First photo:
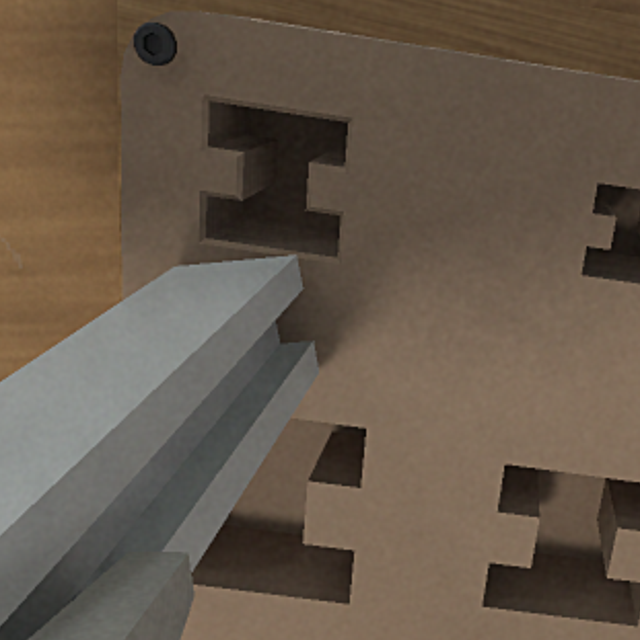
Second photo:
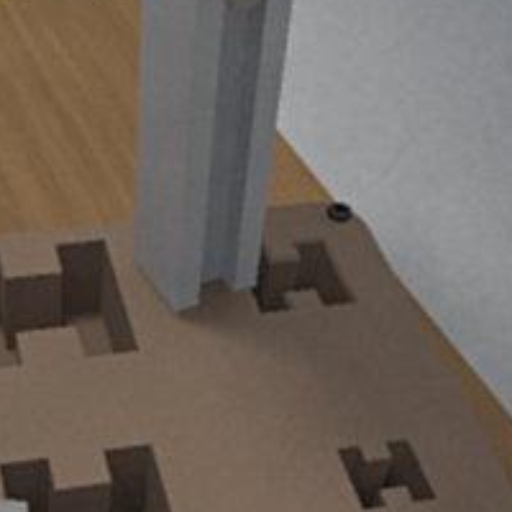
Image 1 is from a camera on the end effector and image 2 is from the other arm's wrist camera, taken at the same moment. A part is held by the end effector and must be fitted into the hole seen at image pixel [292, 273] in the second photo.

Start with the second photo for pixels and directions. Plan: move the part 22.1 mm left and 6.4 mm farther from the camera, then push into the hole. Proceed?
No. That move goes the wrong way. Roll the part 14° clockwise, as seen from its rear end. Move the part 22.1 mm right and 6.4 mm farther from the camera. Then push it straight in.
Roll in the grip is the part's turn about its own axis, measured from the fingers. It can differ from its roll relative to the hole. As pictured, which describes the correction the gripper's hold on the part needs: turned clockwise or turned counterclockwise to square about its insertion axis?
It needs to be turned clockwise.
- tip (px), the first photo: (250, 318)
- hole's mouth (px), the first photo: (274, 182)
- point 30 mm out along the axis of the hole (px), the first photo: (217, 212)
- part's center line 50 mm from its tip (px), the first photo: (128, 441)
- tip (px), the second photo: (193, 274)
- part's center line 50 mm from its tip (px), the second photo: (208, 84)
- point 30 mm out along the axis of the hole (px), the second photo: (314, 167)
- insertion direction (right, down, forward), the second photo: [-0.04, 0.70, 0.71]
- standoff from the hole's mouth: 0.5 mm
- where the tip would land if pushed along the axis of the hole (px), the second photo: (192, 276)
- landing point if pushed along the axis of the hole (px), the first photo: (251, 317)
